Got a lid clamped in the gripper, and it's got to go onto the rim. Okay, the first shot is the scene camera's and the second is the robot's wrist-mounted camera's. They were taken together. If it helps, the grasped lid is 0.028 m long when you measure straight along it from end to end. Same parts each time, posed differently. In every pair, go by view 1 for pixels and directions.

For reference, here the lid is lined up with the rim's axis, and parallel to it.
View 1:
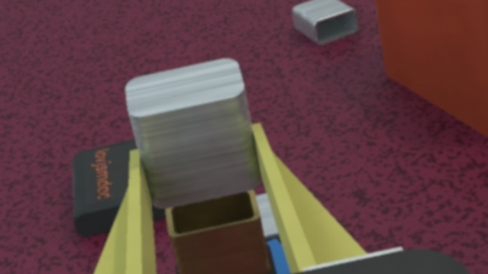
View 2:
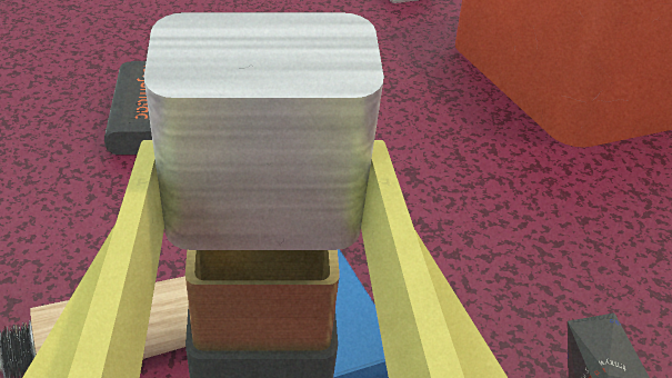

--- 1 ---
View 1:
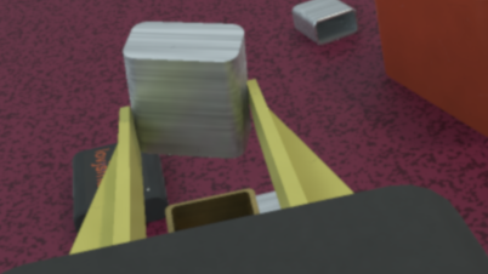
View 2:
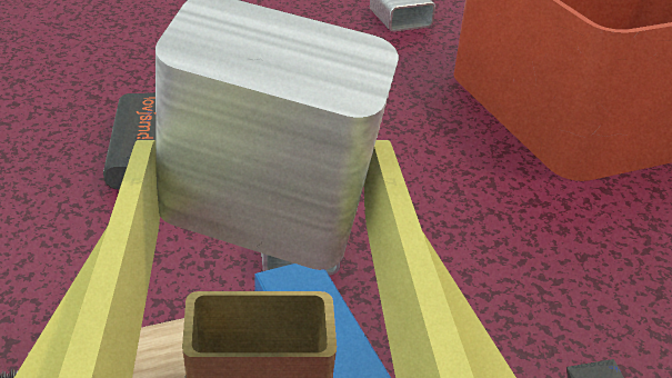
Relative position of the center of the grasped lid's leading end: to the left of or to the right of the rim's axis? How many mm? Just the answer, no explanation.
0 mm
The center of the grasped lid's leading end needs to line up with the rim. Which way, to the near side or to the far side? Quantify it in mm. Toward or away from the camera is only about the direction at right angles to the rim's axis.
7 mm to the near side
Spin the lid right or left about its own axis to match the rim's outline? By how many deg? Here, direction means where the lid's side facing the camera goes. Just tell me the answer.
18° right
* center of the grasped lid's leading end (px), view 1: (194, 136)
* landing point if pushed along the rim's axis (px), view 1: (207, 193)
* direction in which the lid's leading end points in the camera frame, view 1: [0.10, 0.87, 0.48]

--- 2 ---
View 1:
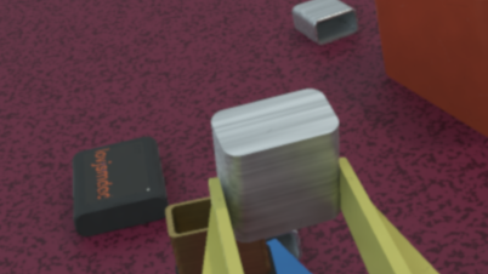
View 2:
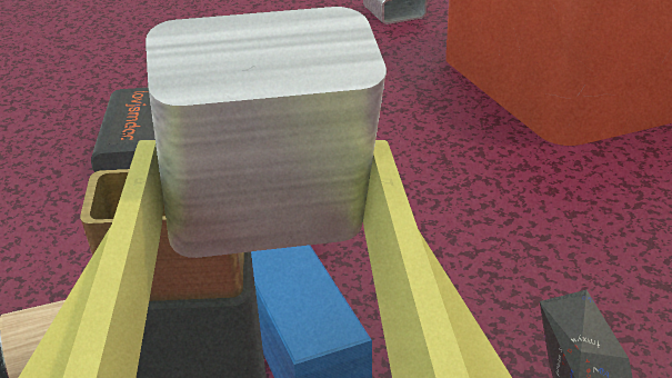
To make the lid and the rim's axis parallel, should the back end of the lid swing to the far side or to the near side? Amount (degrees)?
4° to the far side
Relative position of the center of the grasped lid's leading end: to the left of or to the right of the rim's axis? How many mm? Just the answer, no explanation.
17 mm right
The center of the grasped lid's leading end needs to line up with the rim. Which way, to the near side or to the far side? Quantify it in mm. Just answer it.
7 mm to the far side
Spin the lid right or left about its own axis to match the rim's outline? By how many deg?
8° left
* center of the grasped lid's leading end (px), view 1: (280, 208)
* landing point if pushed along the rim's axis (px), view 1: (282, 220)
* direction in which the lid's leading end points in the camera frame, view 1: [0.11, 0.83, 0.55]

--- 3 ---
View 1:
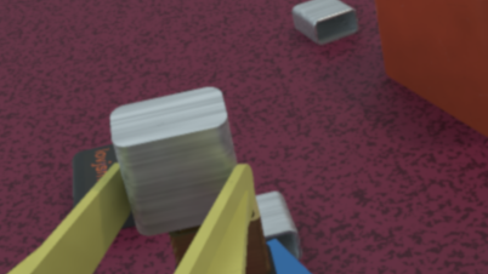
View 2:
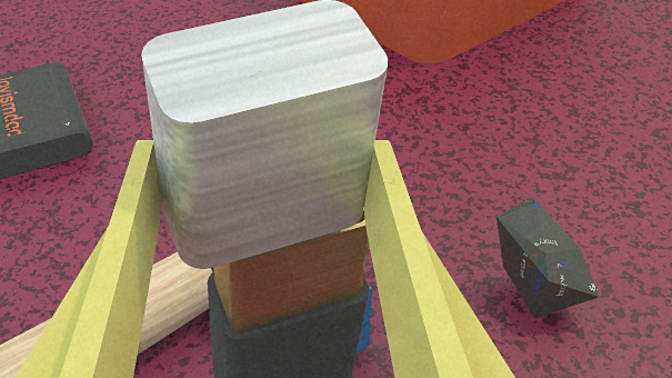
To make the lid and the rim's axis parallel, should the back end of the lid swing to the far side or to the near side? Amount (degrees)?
0°
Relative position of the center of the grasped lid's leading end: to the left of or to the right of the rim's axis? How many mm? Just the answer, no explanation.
5 mm left
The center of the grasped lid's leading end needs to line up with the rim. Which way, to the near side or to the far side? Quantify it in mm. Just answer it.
0 mm
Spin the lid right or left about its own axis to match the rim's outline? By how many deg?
0°
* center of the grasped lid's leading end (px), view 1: (189, 205)
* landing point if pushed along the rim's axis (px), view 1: (192, 218)
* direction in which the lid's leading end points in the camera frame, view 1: [0.19, 0.85, 0.48]
